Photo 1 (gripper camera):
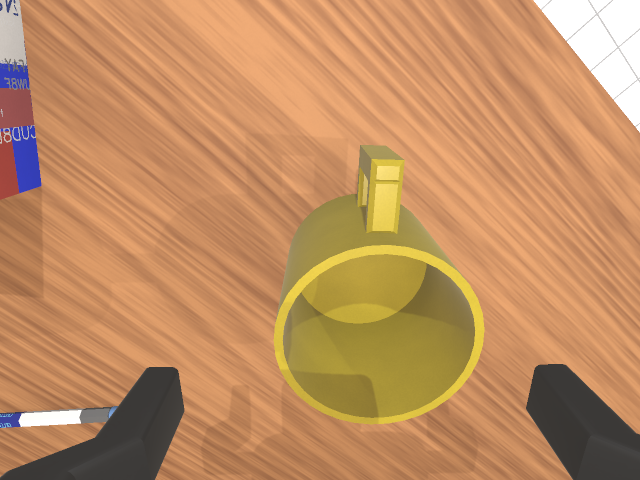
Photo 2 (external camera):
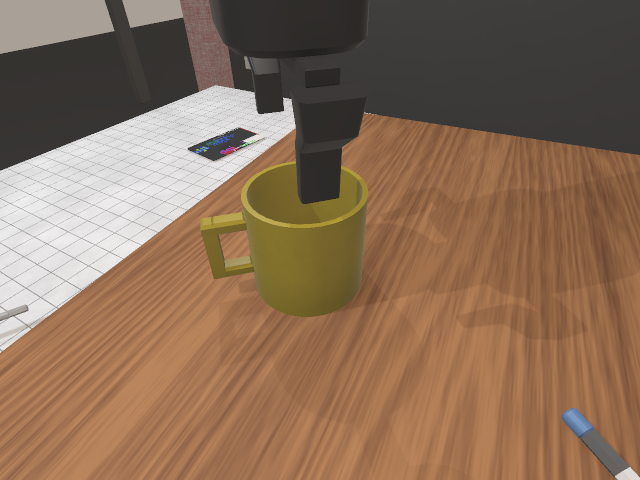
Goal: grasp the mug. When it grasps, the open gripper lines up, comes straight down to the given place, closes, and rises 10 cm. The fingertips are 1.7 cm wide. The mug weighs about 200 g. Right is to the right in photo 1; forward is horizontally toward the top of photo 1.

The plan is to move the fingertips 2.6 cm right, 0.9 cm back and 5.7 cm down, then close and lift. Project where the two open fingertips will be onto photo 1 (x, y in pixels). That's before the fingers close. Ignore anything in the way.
(288, 314) and (522, 312)

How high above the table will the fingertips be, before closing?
5.8 cm

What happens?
A finger hits the mug on the way in.

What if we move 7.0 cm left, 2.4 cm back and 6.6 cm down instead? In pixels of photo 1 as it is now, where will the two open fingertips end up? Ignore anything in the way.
(82, 332) and (298, 331)
